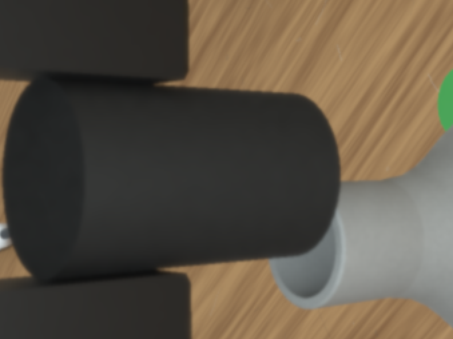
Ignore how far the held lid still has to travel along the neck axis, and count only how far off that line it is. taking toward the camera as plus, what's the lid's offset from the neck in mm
+6 mm

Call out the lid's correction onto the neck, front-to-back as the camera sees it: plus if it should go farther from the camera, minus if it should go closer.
+6 mm

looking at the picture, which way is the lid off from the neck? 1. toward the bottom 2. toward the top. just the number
2

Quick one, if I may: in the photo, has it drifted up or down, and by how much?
Up, 9 mm

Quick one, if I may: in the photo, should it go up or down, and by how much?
Down, 9 mm
